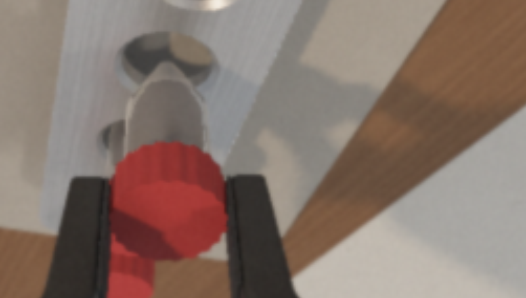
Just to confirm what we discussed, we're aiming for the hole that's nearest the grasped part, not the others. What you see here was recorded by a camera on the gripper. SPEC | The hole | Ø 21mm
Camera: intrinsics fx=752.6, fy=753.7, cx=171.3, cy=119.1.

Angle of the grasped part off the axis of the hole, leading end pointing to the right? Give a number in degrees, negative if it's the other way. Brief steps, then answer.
Leading end at (166, 69)
30 mm back along its center line: (167, 159)
If it were straight, that would be at (158, 180)
The difference has a component of 7.5 px to the right
At about 5.03 px/mm, that's 7.5 / 5.03 = 1.5 mm
Its tail end leans asin(1.5 / 30) = 3° that way, so its leading end points to the left
Answer: -3
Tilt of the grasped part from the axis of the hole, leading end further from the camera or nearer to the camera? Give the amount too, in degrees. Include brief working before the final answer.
Leading end at (166, 69)
30 mm back along its center line: (167, 159)
If it were straight, that would be at (158, 180)
The difference has a component of 18.2 px nearer to the camera
At about 2.82 px/mm, that's 18.2 / 2.82 = 6.5 mm
Its tail end leans asin(6.5 / 30) = 13° that way, so its leading end points further from the camera
Answer: Further, 13°
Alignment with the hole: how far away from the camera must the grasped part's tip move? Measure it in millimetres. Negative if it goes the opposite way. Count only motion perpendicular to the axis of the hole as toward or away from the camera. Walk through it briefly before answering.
Leading end at (166, 69), hole at (166, 68)
Gap along the axis ≈ 0.6 mm
Pushed straight in, it lands at (166, 67)
Its miss has a component of 1.5 px nearer to the camera
Scale that way ≈ 2.94 px/mm
Offset = 1.5 / 2.94 = 0.5 mm
Answer: 0.5
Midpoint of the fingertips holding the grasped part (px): (168, 197)
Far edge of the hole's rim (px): (164, 97)
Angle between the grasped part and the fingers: 0°
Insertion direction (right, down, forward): [0.05, -0.79, 0.61]
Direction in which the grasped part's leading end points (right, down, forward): [-0.01, -0.64, 0.77]
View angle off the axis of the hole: 48°
